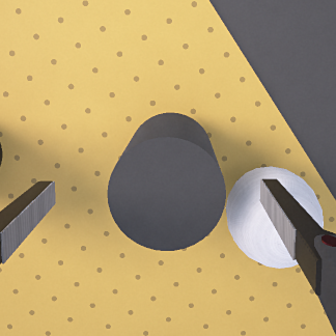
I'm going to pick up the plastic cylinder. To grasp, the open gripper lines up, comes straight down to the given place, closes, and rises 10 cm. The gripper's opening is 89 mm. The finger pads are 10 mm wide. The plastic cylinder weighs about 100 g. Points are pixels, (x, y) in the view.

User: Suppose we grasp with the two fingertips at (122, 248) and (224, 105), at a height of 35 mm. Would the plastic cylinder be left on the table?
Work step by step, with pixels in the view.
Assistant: Way in: clear.
The fingers overlap it by 21 mm from their tips.
Width at the pads: 49 mm
Once gripped, the pads press on it head-on.
Weight: about 100 g
Center of mass: (169, 170), 2 mm horizontally from the middle of where it's gripped
The pads can hold that.
Answer: No.
